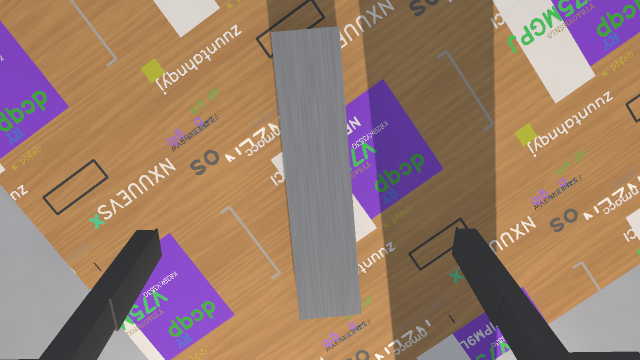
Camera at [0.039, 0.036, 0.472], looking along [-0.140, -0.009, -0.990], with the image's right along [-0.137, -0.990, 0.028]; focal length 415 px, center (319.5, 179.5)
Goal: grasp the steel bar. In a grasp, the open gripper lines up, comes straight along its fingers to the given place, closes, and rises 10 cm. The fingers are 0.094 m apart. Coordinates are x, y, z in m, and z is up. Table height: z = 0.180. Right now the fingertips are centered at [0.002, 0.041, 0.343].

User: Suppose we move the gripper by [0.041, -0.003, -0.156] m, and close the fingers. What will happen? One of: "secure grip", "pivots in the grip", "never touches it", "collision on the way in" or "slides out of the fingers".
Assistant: pivots in the grip
